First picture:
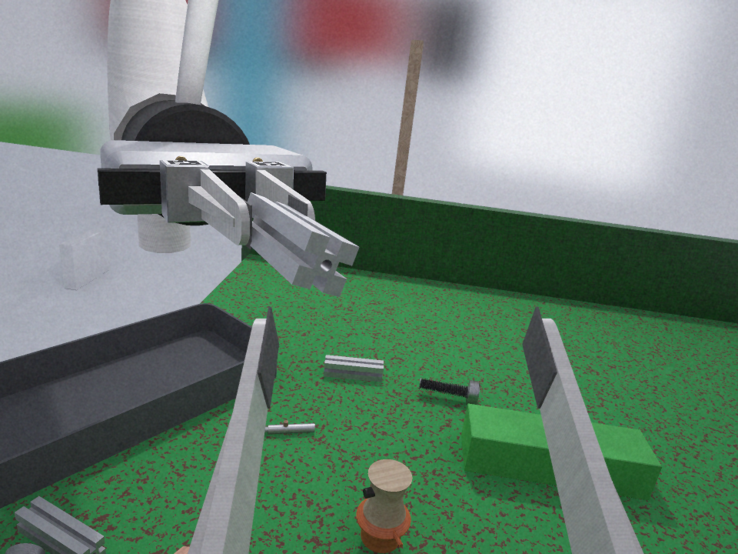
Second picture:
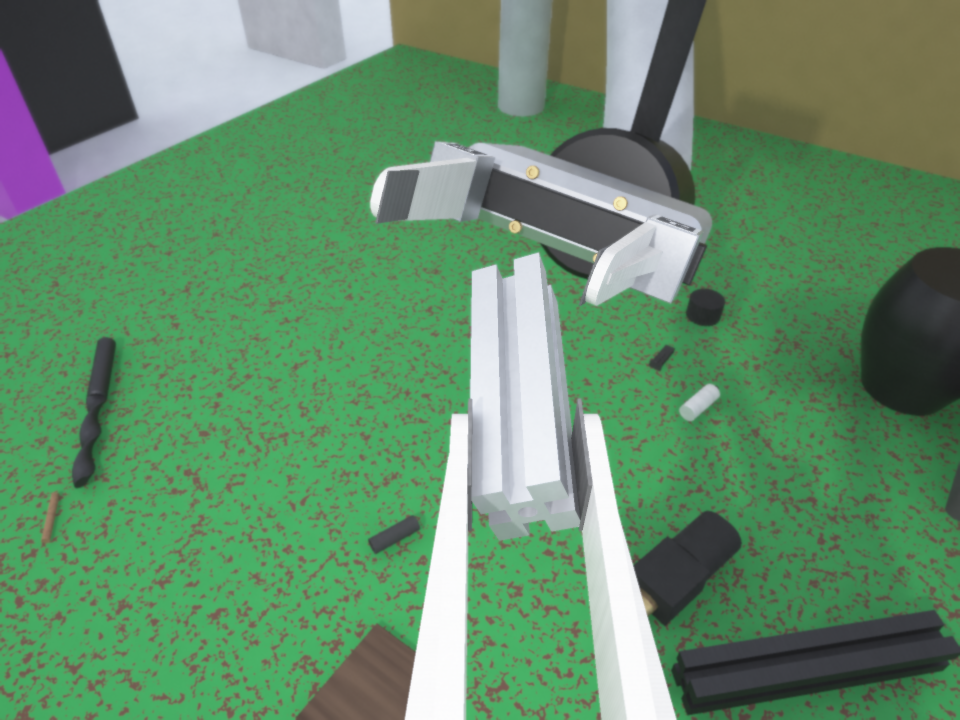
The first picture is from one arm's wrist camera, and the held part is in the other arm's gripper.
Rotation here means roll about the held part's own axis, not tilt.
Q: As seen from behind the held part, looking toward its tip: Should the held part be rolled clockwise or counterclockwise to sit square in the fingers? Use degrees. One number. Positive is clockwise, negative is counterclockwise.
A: 20
